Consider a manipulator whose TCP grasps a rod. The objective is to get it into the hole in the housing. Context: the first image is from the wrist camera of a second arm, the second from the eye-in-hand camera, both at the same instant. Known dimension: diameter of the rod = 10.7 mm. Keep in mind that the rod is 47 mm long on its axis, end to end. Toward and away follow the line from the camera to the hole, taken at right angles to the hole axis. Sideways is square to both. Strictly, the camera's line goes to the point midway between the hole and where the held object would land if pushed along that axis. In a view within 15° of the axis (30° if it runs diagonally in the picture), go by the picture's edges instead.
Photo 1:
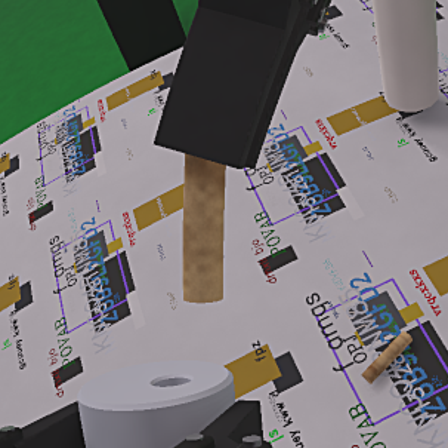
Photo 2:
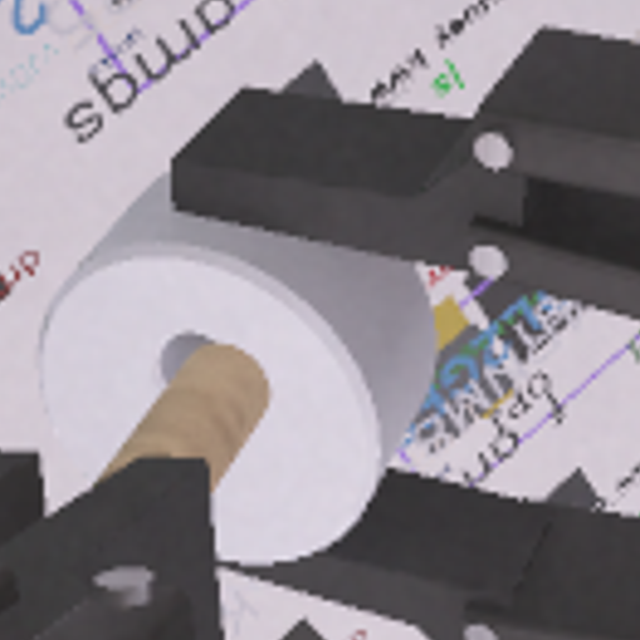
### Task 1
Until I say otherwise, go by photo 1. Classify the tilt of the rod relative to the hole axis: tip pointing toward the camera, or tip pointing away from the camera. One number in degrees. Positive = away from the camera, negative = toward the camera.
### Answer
4

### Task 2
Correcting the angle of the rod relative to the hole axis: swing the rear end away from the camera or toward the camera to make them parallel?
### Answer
Away

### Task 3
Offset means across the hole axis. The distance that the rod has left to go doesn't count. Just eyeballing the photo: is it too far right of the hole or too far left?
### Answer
It's too far right.

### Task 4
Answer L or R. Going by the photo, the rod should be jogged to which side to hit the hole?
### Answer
L

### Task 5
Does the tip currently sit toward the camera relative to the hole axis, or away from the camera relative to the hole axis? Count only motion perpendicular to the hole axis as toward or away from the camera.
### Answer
Toward

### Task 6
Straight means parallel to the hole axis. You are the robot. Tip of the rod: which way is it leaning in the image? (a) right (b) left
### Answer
b

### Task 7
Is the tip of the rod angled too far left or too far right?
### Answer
Too far left

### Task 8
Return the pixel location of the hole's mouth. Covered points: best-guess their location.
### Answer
[171, 380]

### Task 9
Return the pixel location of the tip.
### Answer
[203, 298]

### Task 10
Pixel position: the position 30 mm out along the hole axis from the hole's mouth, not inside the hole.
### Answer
[162, 281]

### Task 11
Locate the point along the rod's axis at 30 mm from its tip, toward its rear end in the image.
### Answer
[204, 182]

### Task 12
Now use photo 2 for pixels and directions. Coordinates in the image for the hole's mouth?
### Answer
[198, 376]

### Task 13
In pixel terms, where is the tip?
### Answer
[226, 385]

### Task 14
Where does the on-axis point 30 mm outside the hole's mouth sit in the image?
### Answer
[101, 514]

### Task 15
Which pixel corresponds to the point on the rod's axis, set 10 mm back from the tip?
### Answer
[194, 430]

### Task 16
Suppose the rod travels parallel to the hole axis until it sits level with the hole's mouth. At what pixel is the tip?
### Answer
[311, 264]

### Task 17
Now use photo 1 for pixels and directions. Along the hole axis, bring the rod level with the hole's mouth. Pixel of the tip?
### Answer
[212, 398]

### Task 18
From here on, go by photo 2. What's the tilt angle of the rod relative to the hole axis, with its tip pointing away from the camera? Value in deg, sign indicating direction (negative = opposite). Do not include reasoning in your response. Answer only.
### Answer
5

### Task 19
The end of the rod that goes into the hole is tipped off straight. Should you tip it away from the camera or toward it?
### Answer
toward
